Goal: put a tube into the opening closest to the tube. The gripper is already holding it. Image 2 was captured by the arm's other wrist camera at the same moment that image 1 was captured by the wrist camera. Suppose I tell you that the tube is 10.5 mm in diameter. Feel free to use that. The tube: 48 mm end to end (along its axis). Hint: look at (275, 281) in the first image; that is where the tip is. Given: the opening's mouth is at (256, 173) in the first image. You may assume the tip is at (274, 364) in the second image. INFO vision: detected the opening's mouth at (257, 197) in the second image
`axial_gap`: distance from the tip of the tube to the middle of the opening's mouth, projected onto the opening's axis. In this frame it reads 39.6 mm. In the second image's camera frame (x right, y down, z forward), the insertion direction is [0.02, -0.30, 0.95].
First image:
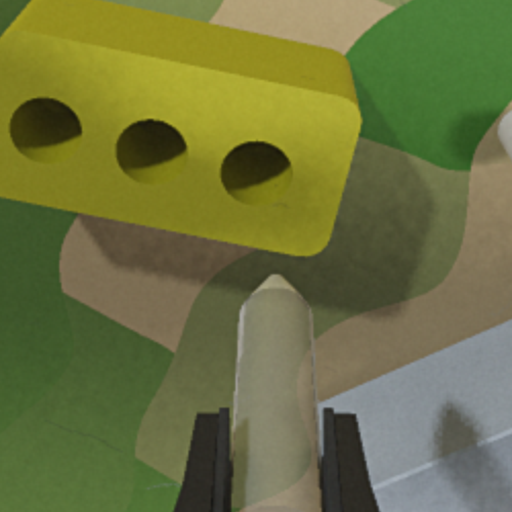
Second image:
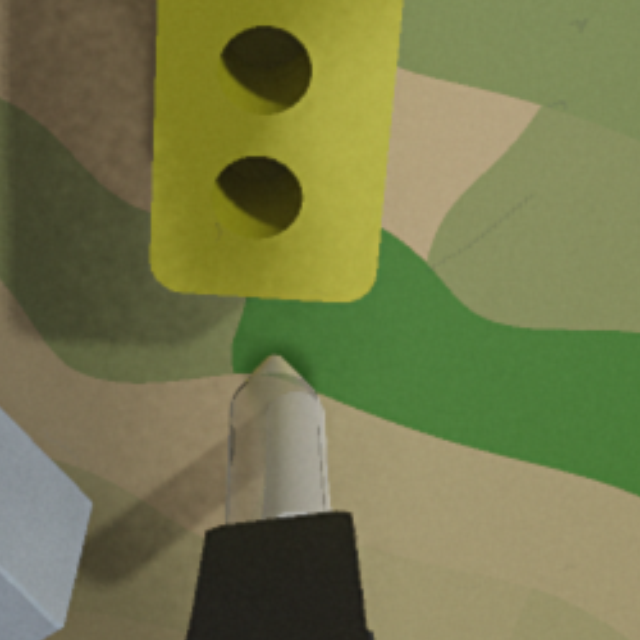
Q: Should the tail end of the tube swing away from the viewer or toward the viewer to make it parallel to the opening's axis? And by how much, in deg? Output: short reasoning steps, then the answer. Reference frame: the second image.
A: If it were straight, the tube would be seen about 34° from end-on
It's seen about 33° from end-on
Its tail end leans 34 - 33 = 1° toward the viewer, so its tip points away from the viewer
=> away, 1°
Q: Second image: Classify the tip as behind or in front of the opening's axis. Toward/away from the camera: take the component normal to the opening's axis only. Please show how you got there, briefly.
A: The second image: tip at (274, 364), opening at (257, 197)
The first image: tip at (275, 281), opening at (256, 173)
Let g be the gap along the axis, d the offset away from the second image's camera, and s the offset to the right in the second image
s ≈ 3.3 mm
In the second image it looks 20.0 mm out along the axis: 0.44 g + 0.9 d - 0.02 s = 20.0
In the first image it looks 3.6 mm across the axis (right is positive): 0.99 d + 0.16 s = 3.6
Solving: g = 39.3 mm, d = 3.1 mm
=> behind
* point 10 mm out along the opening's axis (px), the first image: (255, 199)
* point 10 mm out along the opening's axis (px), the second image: (255, 227)
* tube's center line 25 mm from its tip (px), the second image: (277, 505)
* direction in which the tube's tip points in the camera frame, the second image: [-0.01, -0.30, 0.96]
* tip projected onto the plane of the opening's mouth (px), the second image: (277, 216)
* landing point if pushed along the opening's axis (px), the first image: (275, 161)
